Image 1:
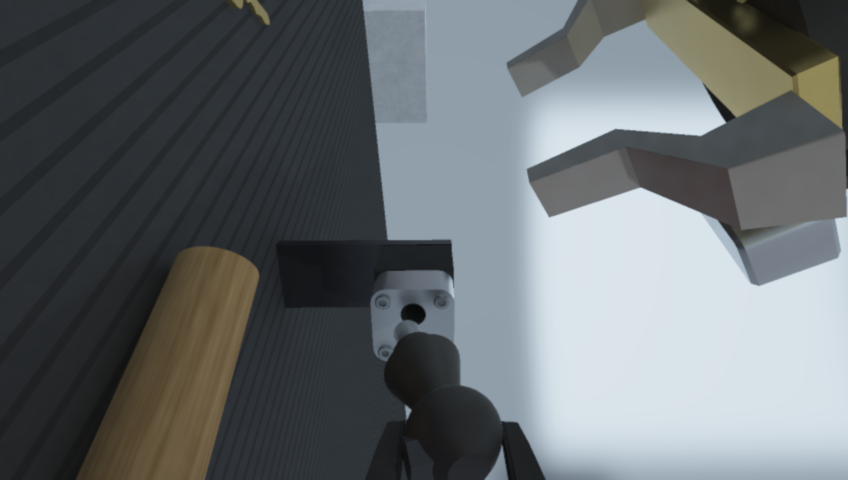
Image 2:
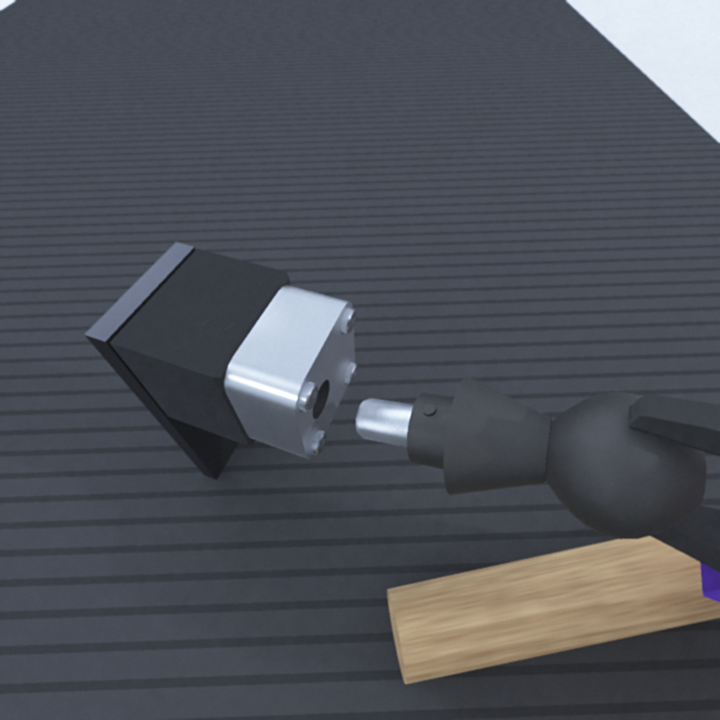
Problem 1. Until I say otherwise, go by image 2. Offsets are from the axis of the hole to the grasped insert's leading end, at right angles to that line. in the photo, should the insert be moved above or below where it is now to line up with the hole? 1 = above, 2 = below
1
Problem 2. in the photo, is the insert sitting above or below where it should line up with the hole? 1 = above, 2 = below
2
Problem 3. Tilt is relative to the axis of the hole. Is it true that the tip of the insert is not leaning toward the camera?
Yes
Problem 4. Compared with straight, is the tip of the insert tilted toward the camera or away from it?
The tip is tilted 15° away from the camera.
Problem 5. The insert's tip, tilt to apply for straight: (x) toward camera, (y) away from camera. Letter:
x
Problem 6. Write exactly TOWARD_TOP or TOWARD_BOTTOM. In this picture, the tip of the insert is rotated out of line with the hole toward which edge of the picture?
TOWARD_BOTTOM
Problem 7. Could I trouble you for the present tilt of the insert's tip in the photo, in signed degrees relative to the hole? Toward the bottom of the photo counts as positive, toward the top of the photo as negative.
+7°
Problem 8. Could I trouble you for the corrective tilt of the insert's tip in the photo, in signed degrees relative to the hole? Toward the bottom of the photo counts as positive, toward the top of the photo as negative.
-7°
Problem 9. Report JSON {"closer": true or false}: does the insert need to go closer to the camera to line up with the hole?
{"closer": true}
